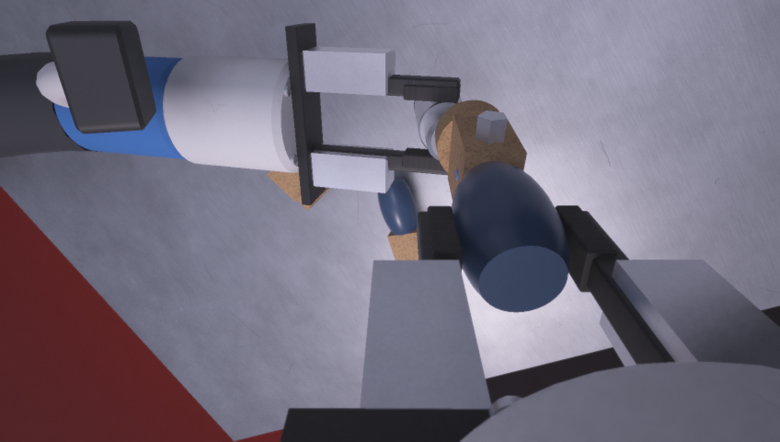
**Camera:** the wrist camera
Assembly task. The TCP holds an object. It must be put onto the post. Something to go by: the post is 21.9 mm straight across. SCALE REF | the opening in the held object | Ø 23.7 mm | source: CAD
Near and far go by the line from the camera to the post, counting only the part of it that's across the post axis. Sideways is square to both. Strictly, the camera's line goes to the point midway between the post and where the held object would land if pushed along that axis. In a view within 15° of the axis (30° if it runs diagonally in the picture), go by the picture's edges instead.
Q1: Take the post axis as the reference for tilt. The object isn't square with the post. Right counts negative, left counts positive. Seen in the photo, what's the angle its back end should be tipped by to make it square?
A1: -3°
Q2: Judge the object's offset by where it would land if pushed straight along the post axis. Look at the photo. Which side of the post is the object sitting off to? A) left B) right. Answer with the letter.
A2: B
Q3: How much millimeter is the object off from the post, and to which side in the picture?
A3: 9 mm to the right
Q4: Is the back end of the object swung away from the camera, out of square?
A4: Yes
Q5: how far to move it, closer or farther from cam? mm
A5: farther, 4 mm
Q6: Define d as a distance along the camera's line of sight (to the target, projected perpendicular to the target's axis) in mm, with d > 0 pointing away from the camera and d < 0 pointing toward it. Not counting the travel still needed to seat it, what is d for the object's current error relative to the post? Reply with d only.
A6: -4
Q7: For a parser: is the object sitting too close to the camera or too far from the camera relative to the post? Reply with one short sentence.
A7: It is too close to the camera.
